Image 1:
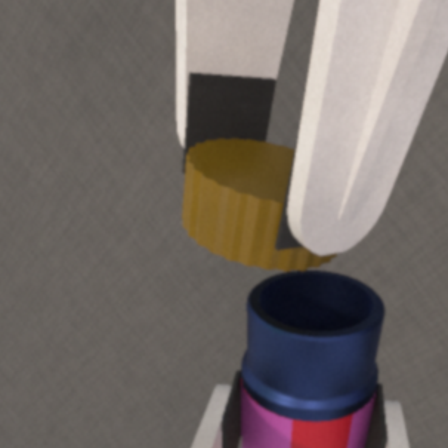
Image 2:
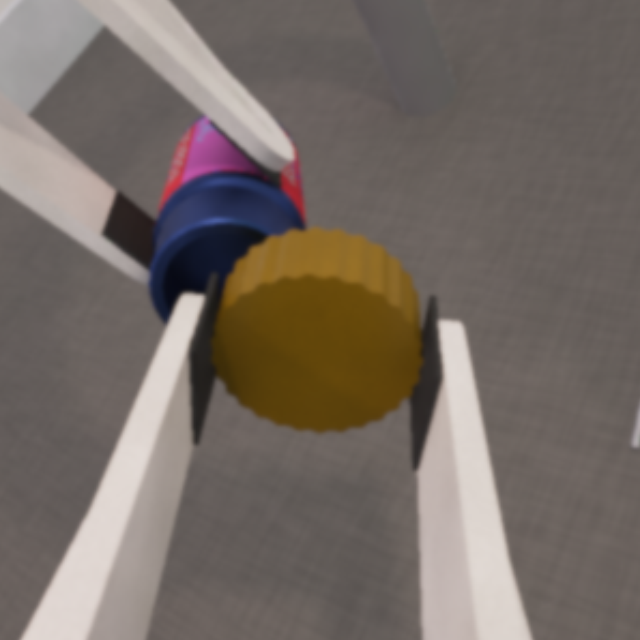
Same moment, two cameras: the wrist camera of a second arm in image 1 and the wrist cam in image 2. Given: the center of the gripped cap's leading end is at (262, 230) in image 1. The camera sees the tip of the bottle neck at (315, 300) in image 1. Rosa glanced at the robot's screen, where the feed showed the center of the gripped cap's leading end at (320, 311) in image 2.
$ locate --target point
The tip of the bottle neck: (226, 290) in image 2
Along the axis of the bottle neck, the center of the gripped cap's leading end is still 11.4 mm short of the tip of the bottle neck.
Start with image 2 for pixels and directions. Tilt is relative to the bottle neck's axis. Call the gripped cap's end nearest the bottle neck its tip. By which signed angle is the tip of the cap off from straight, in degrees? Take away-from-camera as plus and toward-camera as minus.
-6.1°
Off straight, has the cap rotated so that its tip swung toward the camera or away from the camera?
Toward the camera
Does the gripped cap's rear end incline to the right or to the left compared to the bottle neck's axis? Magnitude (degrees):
7.2° left
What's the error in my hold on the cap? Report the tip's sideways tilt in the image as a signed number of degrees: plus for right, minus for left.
7.2°
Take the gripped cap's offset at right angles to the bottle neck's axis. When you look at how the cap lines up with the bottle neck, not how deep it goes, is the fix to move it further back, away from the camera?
Yes
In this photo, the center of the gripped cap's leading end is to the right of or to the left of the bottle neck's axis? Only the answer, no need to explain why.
Right
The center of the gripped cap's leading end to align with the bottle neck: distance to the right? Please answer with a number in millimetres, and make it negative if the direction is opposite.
-20
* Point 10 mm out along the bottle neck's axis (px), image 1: (319, 261)
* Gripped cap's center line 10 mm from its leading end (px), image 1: (269, 190)
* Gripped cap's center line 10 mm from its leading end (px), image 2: (316, 343)
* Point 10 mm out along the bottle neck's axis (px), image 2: (224, 315)
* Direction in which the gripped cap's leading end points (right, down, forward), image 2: [0.11, -0.64, 0.76]
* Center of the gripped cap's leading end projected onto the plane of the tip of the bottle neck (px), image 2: (317, 283)
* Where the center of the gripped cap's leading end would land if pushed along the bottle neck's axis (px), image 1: (261, 272)
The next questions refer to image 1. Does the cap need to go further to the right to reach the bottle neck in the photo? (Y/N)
Y
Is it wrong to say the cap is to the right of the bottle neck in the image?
Yes
